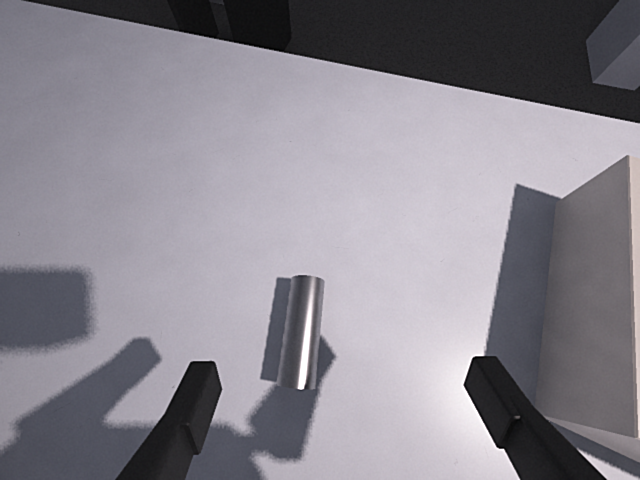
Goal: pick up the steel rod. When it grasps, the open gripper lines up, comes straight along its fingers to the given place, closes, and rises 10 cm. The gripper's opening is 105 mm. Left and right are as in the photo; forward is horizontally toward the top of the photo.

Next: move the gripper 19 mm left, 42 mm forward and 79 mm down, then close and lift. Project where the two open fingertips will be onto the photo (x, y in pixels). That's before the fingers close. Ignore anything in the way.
(238, 308) and (376, 306)

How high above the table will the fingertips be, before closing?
12 mm

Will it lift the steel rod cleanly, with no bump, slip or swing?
Yes.

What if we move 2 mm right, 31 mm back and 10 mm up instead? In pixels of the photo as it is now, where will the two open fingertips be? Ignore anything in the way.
(201, 478) and (508, 471)

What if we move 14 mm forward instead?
(224, 339) and (459, 336)
